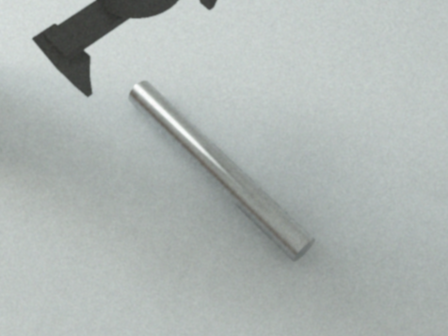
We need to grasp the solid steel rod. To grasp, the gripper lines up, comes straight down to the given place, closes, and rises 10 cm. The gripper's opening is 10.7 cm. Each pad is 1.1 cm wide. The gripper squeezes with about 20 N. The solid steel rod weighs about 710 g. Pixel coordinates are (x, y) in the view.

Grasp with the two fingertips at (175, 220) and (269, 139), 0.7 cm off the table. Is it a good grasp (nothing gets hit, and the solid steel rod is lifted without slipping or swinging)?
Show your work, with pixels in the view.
Way in: clear.
The fingers overlap it by 1.7 cm from their tips.
Width at the pads: 2.3 cm
Once gripped, the pads press on it head-on.
Weight: about 710 g
Center of mass: (216, 166), 1.1 cm horizontally from the middle of where it's gripped
The pads can hold that.
Answer: Yes.
